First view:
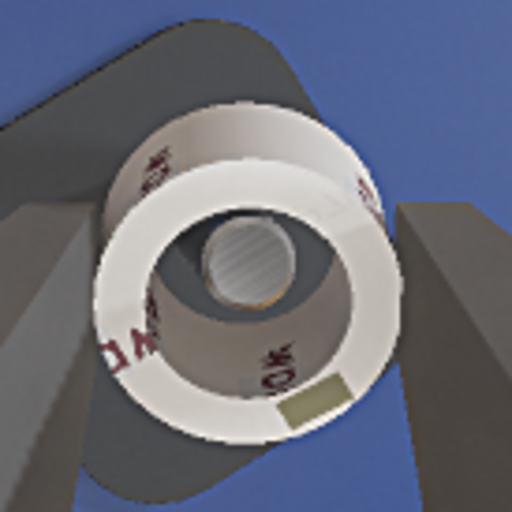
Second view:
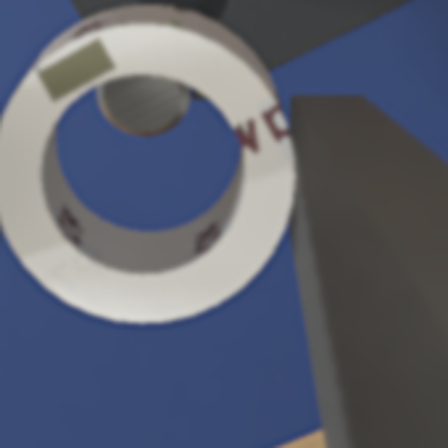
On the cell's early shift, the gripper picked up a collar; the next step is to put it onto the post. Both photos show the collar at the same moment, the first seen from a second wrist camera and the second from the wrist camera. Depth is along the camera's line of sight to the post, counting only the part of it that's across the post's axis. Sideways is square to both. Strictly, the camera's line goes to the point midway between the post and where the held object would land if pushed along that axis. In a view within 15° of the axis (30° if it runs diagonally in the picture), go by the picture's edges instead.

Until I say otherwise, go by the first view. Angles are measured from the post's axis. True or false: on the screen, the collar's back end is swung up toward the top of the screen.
False
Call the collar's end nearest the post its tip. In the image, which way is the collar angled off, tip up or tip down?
Tip up
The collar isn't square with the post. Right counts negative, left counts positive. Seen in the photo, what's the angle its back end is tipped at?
7°
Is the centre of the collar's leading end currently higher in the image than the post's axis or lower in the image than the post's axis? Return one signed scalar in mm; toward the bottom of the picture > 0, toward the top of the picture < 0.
-4
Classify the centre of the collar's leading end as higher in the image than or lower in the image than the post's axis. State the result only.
higher
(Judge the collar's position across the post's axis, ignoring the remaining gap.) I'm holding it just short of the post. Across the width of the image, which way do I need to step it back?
To the right.
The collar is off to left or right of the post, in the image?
Left
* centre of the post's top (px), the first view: [250, 264]
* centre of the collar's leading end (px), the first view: [243, 236]
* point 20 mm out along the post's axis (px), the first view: [285, 303]
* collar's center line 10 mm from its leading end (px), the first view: [246, 275]
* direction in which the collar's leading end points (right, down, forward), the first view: [-0.04, -0.32, 0.95]
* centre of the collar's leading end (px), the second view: [148, 141]
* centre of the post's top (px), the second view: [141, 95]
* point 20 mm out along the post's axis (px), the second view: [106, 173]
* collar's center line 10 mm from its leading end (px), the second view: [145, 160]
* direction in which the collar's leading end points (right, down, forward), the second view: [0.03, -0.12, 0.99]
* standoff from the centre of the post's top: 4 mm
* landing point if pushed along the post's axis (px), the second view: [154, 127]
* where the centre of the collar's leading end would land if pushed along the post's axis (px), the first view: [237, 230]
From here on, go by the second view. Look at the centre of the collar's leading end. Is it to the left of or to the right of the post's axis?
right
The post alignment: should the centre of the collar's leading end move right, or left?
left
